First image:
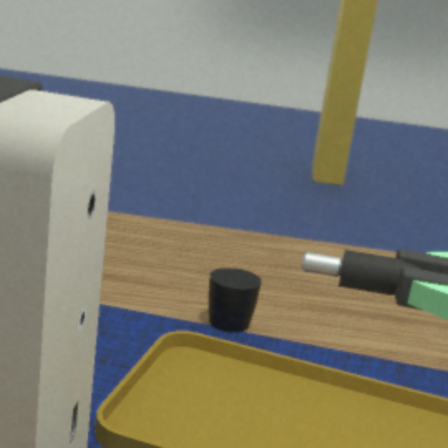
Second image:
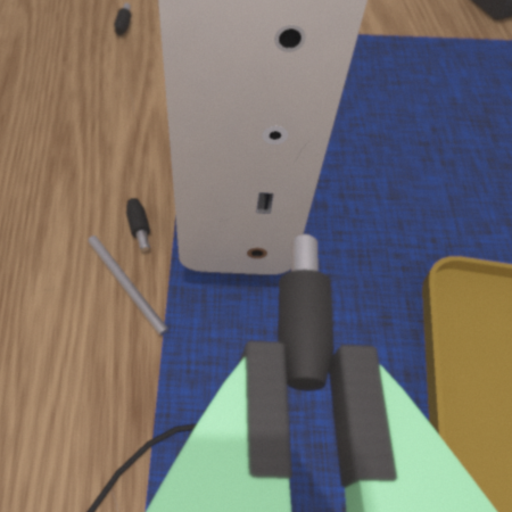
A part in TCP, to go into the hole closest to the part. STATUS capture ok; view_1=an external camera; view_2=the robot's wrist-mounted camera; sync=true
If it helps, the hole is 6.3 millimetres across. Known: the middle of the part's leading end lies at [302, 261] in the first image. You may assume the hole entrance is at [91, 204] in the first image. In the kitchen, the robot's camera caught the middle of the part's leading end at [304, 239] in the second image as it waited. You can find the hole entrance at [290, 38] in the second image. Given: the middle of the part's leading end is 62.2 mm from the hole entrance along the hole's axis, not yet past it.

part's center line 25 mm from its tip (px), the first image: [392, 276]
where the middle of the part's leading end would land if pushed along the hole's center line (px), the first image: [91, 222]
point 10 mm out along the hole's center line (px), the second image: [291, 62]
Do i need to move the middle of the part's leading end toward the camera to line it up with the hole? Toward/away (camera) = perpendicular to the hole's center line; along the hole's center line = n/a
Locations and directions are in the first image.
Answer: yes
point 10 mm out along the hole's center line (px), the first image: [124, 210]
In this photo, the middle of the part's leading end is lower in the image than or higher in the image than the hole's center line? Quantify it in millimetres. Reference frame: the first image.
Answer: lower, 5.2 mm
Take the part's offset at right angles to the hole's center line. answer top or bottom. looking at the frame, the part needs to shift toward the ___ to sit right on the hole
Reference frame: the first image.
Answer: top
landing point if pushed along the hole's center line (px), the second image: [292, 57]
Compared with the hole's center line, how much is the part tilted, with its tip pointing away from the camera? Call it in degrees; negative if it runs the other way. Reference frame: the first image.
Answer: 3
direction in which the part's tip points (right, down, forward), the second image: [0.09, -0.81, 0.58]
